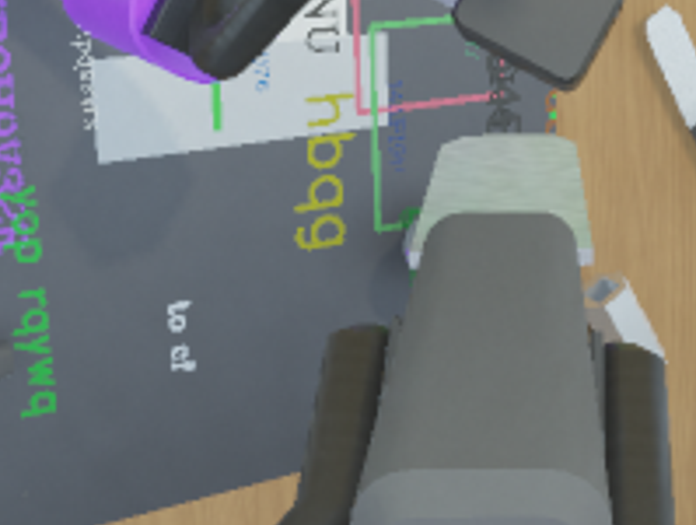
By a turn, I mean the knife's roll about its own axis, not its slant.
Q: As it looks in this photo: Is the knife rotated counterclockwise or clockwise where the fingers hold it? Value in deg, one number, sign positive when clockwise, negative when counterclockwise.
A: -5.2
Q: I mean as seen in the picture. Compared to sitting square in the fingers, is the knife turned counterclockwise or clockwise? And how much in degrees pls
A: 5.2 degrees counterclockwise
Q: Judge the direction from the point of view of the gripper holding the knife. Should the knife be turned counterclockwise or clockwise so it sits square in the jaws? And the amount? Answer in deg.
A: 5.2 degrees clockwise
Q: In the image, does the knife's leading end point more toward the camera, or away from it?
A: away
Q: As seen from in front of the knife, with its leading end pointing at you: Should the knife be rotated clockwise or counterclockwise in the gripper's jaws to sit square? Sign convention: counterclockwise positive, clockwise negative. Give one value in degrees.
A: 5.2
